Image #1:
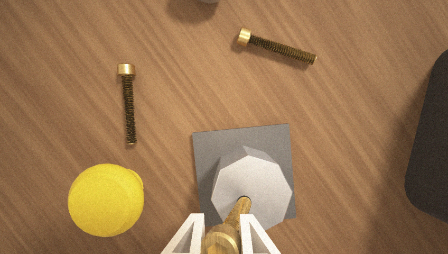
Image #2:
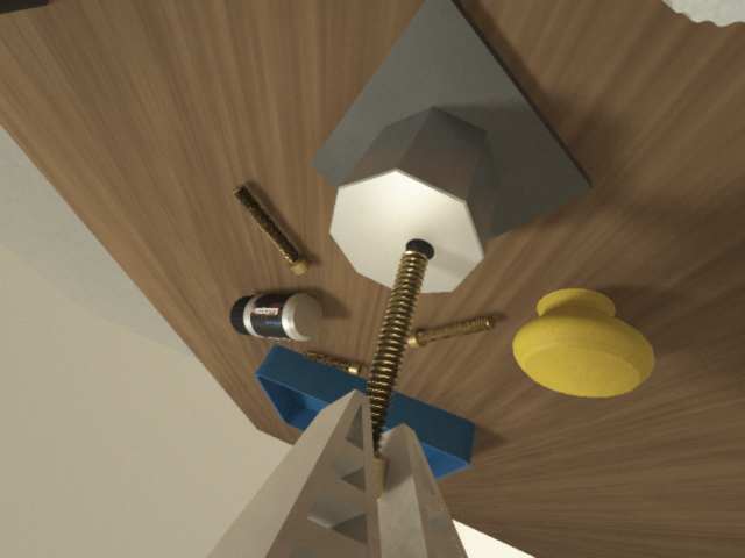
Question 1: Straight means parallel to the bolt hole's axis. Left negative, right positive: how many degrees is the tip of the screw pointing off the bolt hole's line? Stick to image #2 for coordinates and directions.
-5.7°

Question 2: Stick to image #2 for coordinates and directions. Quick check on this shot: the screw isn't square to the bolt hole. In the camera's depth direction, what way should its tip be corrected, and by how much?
Away from the camera, 15.3°

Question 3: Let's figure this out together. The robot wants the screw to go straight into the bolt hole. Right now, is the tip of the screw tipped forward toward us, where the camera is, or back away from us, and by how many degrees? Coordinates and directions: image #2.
Forward toward us, 15.3 degrees.
